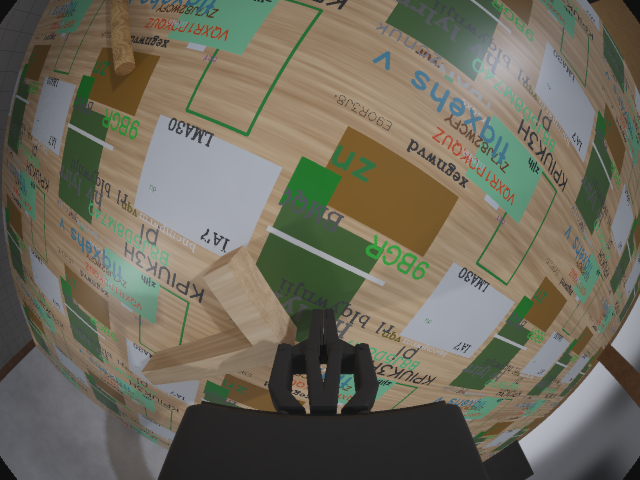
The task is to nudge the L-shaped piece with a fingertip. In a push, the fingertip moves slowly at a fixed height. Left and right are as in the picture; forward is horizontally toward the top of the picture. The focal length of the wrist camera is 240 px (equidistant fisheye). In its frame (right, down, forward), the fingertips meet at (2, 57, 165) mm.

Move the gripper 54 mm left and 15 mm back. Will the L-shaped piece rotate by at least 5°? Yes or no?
No

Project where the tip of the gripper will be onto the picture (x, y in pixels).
(253, 332)

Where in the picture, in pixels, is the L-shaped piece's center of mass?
(213, 345)

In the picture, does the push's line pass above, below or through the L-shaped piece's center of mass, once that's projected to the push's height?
Through it

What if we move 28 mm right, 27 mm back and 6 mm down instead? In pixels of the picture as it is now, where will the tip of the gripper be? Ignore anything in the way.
(357, 340)

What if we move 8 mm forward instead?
(323, 310)

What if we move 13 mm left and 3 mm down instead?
(305, 316)
